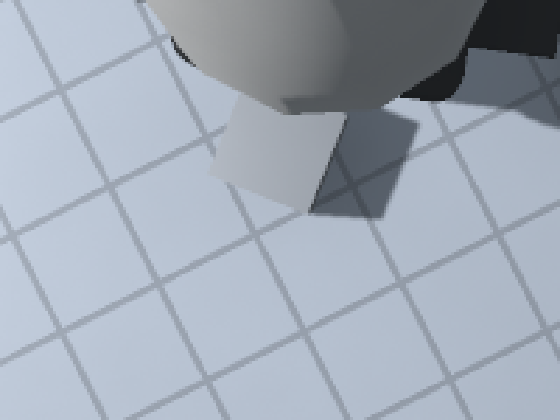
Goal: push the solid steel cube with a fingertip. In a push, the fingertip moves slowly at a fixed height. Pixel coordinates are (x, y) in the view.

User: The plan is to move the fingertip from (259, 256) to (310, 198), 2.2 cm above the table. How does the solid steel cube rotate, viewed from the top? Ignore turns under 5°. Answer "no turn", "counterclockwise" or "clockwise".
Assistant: counterclockwise
